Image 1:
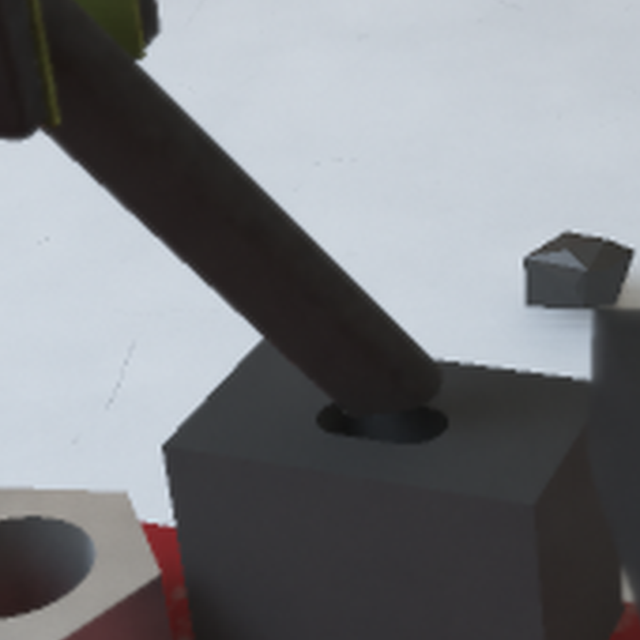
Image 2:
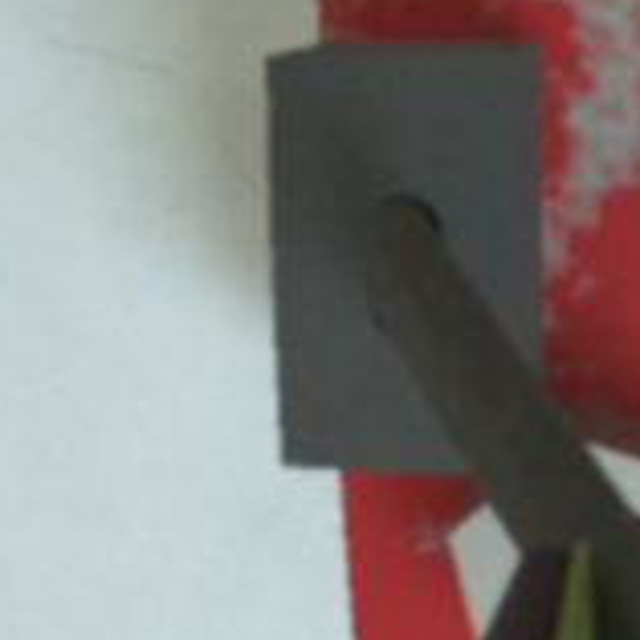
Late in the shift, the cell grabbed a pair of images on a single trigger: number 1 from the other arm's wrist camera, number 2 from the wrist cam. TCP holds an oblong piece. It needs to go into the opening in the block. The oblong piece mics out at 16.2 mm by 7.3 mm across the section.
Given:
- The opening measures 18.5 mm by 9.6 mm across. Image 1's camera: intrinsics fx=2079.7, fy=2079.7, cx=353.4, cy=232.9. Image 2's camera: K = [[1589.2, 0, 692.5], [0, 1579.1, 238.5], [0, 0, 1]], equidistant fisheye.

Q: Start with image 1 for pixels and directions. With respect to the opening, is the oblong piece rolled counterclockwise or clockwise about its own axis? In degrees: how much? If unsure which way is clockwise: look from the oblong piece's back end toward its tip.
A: 1° counterclockwise

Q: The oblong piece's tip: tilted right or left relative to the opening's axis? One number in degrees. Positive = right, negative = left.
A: 29
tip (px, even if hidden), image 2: (395, 259)
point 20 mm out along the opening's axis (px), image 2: (373, 304)
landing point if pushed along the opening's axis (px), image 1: (397, 421)
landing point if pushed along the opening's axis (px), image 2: (402, 252)

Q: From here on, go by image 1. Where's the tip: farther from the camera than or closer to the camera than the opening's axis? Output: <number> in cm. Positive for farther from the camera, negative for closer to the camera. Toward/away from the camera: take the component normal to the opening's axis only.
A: -0.07

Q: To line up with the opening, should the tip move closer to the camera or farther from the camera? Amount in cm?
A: 0.07 cm farther
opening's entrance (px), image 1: (381, 420)
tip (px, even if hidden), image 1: (393, 391)
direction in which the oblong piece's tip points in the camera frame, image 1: [0.56, 0.58, 0.59]
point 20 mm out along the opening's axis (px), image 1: (366, 288)

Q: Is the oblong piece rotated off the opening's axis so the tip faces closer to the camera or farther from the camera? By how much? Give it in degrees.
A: 17° farther

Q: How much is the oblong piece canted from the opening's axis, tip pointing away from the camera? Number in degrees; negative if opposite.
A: 17
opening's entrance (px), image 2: (405, 269)
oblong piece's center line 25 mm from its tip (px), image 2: (466, 370)

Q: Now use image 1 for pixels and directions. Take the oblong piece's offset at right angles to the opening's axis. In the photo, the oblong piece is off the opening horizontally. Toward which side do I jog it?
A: The left side

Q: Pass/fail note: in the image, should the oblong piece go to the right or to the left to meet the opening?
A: To the left
